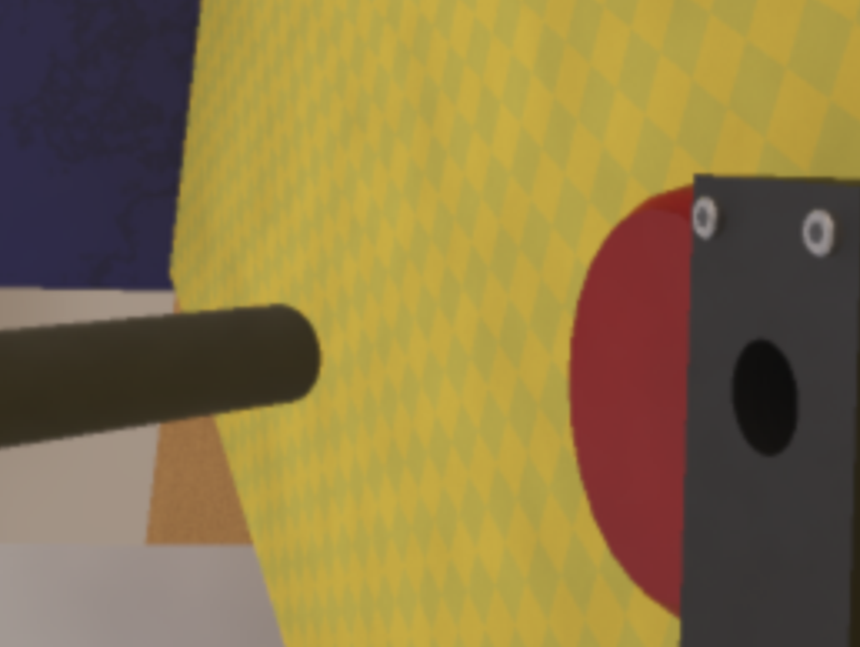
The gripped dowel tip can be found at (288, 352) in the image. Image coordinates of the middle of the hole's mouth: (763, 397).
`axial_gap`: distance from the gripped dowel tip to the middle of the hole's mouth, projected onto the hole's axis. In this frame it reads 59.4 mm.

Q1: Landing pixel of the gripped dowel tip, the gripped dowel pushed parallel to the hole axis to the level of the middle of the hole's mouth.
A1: (769, 361)
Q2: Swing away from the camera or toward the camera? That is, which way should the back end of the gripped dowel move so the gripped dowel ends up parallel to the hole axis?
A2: Away
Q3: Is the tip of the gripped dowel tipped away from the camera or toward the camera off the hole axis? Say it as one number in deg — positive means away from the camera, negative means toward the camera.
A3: 35
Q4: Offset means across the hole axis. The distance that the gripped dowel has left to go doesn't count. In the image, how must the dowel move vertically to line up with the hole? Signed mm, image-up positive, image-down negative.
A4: -4.3 mm
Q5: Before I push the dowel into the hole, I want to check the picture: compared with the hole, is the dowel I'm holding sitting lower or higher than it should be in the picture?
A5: higher
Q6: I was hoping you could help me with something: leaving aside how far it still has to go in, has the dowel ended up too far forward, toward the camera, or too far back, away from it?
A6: forward
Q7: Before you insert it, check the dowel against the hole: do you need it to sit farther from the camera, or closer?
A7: Farther
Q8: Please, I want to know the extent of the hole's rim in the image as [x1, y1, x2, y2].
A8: [731, 338, 798, 456]
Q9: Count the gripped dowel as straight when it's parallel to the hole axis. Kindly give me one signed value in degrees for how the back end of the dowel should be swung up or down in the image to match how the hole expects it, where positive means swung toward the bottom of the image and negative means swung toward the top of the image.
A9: -6°
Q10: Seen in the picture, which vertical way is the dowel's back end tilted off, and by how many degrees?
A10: Down, 6°
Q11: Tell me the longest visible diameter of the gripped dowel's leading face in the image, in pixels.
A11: 81
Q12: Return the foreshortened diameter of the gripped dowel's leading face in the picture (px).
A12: 61
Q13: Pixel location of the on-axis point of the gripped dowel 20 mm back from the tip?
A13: (168, 367)
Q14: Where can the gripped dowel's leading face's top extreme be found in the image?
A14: (284, 312)
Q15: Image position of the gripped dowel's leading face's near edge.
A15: (319, 349)
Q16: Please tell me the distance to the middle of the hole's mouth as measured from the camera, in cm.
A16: 20.7 cm
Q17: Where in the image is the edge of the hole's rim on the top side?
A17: (760, 338)
